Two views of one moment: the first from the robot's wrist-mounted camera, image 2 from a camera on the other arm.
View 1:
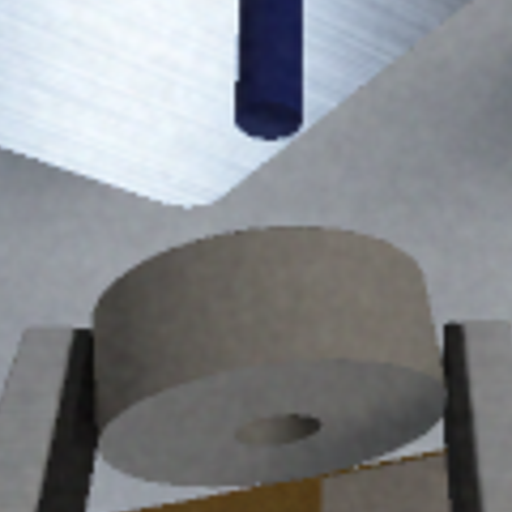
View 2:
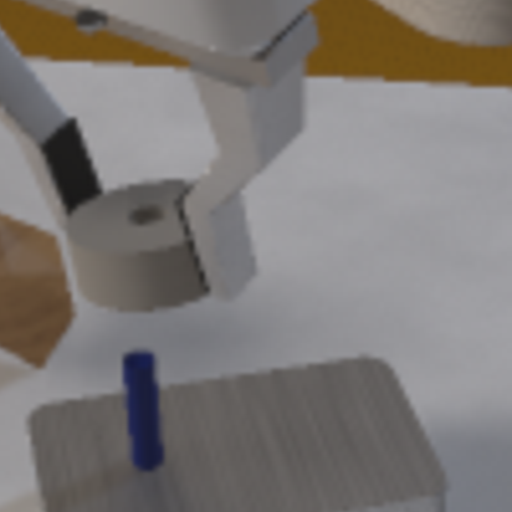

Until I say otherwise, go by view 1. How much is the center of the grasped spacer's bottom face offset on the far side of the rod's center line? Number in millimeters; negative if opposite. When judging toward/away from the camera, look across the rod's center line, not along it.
6.9

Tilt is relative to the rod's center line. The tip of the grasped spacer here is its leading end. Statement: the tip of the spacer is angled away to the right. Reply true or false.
false

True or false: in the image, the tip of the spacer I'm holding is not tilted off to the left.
False
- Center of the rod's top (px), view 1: (268, 121)
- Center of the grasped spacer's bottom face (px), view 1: (262, 308)
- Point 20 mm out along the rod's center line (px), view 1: (263, 307)
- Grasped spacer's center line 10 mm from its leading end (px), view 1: (274, 406)
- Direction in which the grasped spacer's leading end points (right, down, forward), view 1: [-0.16, -0.87, 0.46]
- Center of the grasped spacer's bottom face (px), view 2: (158, 273)
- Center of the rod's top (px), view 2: (138, 359)
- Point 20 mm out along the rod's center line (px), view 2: (130, 273)
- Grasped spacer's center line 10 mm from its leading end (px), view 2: (149, 226)
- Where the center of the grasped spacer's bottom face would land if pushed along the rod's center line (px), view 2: (164, 345)
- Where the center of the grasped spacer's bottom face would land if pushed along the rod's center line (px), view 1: (266, 159)

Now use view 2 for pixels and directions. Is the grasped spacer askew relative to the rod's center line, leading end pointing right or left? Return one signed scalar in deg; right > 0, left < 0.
6

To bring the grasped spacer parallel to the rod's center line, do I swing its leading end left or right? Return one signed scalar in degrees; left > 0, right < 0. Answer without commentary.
6
